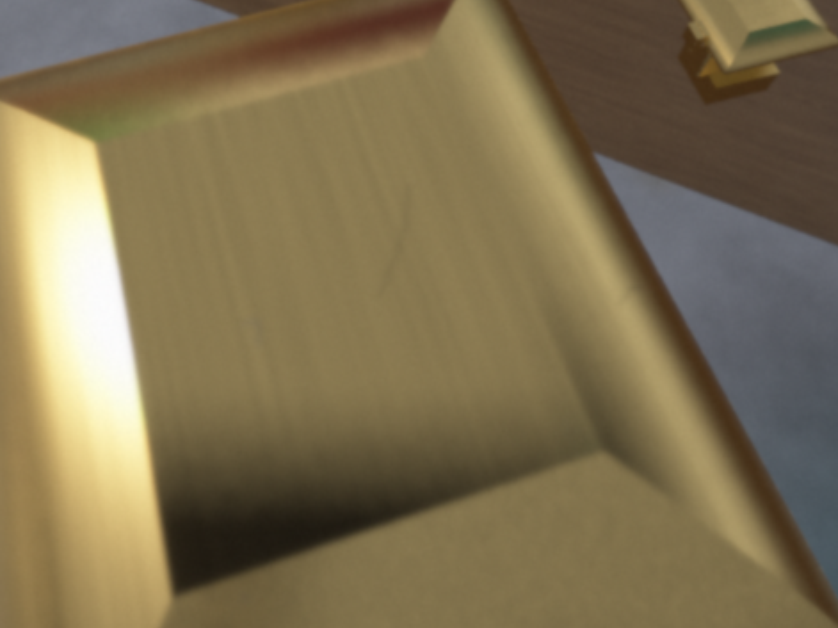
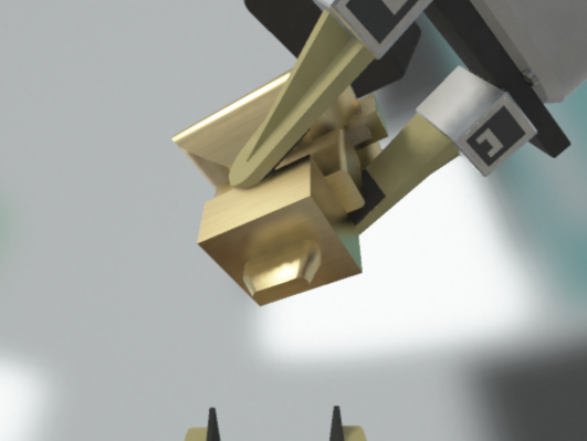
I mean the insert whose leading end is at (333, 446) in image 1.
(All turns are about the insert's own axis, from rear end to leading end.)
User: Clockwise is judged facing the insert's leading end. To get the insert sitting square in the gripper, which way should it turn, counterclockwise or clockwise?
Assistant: counterclockwise

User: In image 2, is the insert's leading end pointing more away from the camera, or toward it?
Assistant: toward
